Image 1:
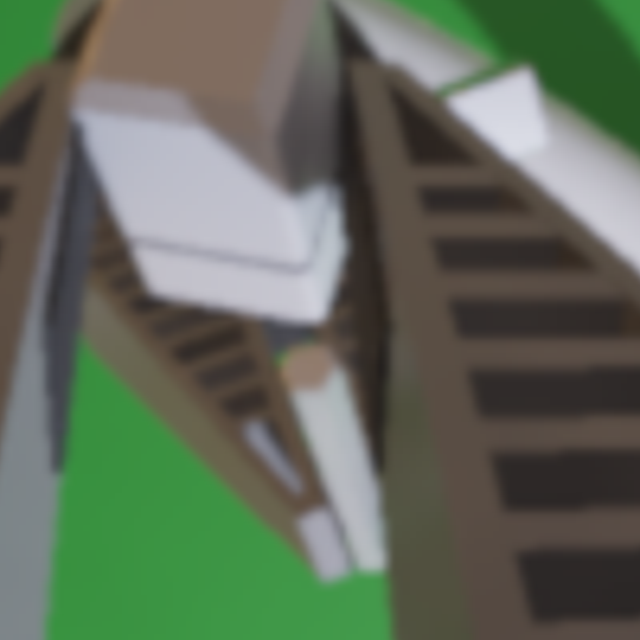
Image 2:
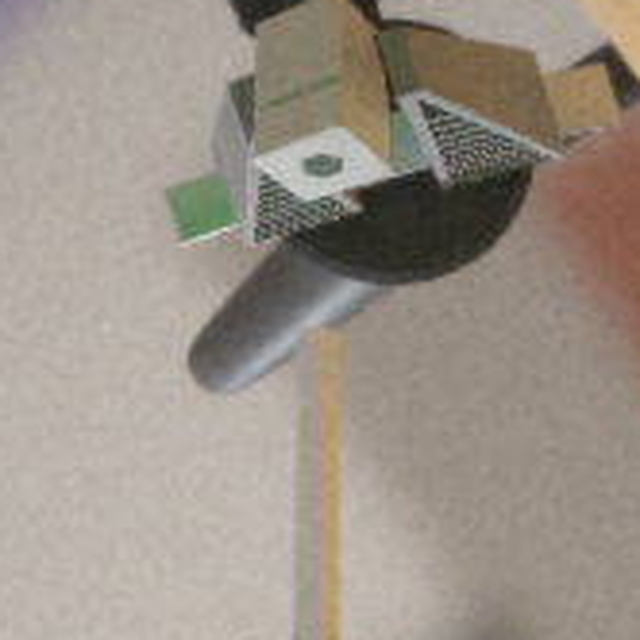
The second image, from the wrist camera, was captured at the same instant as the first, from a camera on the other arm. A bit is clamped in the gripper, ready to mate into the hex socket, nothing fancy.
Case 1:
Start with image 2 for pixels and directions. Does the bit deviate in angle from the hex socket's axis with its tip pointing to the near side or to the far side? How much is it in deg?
2° to the far side
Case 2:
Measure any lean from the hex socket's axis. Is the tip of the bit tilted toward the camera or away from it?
away
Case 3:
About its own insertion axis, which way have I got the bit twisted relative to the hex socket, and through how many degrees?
Clockwise, through 13 degrees.
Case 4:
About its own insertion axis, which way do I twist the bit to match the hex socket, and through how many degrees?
Counterclockwise, through 13 degrees.
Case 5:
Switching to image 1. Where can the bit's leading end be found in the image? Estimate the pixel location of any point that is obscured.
(309, 368)
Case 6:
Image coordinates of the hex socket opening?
(255, 232)
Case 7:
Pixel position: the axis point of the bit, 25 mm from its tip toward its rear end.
(338, 452)
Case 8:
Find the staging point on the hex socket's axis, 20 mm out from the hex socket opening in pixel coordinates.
(287, 338)
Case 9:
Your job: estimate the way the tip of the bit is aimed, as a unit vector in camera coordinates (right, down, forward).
[-0.17, -0.44, -0.88]
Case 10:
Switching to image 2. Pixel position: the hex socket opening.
(322, 166)
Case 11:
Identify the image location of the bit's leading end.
(317, 333)
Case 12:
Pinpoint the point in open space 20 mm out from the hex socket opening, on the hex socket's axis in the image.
(325, 287)
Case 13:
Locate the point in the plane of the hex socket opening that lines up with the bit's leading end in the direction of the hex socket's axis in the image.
(314, 167)
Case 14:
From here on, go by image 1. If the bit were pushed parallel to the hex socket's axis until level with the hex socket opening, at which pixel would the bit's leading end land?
(269, 232)
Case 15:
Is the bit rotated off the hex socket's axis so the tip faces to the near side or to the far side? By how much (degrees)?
2° to the near side
